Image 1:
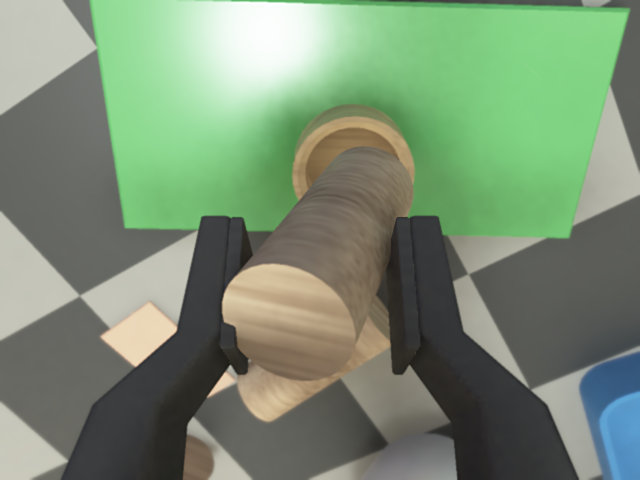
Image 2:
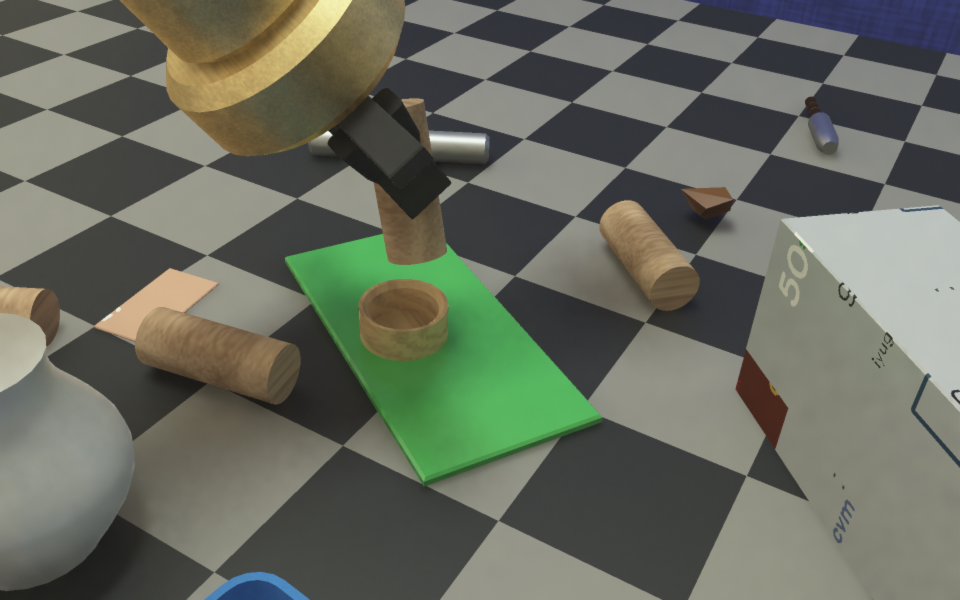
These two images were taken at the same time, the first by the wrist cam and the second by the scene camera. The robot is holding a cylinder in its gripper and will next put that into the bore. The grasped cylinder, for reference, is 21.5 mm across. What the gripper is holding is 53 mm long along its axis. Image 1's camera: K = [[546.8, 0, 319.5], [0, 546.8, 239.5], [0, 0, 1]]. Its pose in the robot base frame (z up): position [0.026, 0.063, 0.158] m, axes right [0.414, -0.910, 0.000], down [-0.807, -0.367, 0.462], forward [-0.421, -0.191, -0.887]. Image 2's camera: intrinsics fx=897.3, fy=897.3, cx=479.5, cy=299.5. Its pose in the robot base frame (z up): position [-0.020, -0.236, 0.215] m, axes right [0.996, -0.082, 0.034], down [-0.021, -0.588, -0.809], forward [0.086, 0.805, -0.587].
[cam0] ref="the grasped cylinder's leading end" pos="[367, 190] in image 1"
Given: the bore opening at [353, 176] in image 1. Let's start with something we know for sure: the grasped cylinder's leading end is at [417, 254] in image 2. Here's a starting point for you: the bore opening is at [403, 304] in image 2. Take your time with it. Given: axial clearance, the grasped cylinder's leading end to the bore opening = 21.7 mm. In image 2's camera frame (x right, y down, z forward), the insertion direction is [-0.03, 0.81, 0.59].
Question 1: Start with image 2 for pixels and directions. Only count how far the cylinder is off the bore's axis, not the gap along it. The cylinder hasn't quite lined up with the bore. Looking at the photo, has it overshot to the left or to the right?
It has overshot to the right.
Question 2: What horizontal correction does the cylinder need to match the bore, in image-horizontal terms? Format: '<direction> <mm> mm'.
left 5.2 mm
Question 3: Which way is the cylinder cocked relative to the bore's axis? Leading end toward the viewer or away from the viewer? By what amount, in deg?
Toward, 16°
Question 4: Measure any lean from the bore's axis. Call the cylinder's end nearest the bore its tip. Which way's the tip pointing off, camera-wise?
Toward the camera.
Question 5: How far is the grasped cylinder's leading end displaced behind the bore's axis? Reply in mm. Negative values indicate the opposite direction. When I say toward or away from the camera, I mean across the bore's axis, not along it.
0.3
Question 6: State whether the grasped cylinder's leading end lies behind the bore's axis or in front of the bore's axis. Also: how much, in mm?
Behind, 0.3 mm
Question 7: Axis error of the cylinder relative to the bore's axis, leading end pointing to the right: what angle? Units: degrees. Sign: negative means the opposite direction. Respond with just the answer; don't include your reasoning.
8
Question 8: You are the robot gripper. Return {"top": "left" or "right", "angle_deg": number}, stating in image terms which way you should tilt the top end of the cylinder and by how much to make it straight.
{"top": "right", "angle_deg": 8}
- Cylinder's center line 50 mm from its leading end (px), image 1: [294, 313]
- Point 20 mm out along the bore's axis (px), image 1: [357, 206]
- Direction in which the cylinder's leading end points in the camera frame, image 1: [0.30, -0.46, 0.83]
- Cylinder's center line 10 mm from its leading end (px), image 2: [412, 227]
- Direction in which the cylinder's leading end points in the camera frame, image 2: [0.13, 0.92, 0.36]
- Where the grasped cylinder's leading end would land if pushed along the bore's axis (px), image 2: [417, 303]
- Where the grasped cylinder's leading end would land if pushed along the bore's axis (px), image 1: [361, 159]
